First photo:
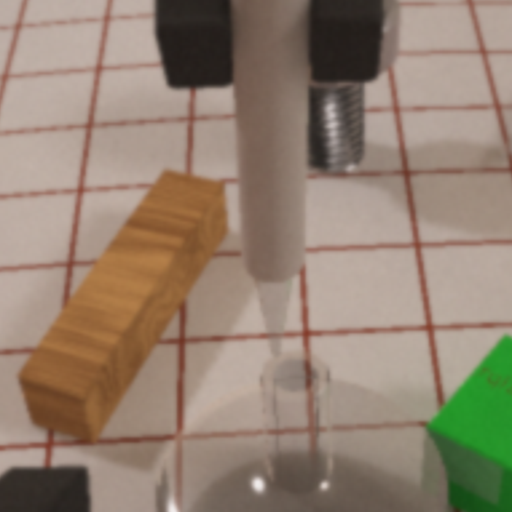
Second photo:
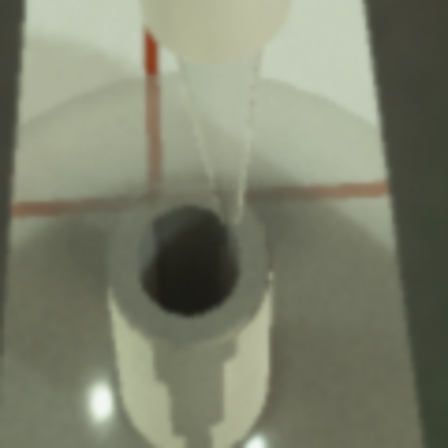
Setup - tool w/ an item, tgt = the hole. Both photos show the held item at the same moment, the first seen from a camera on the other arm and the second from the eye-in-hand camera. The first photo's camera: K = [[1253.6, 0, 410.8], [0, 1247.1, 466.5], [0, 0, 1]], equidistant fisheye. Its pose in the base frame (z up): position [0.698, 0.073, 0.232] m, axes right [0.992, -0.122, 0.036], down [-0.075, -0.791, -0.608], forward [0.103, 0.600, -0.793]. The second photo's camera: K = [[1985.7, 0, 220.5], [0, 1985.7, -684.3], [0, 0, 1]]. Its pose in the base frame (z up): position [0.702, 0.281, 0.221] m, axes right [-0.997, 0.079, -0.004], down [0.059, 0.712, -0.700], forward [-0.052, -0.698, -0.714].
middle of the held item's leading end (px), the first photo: (275, 354)
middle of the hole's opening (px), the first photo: (294, 374)
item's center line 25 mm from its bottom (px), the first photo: (273, 269)
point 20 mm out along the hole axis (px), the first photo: (290, 297)
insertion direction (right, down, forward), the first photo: [-0.04, 0.61, 0.79]
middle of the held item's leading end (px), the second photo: (230, 217)
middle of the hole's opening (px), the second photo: (189, 260)
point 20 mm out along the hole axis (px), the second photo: (184, 157)
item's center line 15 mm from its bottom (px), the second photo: (222, 104)
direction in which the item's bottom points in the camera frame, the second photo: [0.04, 0.80, 0.60]
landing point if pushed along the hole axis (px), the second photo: (230, 249)
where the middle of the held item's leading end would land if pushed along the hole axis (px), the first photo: (277, 378)
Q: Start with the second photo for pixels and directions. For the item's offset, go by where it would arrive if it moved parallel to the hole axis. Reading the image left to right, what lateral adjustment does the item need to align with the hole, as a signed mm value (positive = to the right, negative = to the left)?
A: -3.2 mm
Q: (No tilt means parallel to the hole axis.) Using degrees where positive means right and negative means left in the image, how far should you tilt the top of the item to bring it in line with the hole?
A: 2°
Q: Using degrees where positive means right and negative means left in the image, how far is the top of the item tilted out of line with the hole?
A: -2°
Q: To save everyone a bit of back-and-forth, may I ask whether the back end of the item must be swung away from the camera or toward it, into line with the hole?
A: Toward
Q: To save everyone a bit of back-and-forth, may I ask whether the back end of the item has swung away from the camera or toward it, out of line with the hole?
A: Away
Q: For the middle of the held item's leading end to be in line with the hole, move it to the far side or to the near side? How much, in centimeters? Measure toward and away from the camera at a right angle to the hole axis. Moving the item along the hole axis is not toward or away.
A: 0.07 cm to the near side
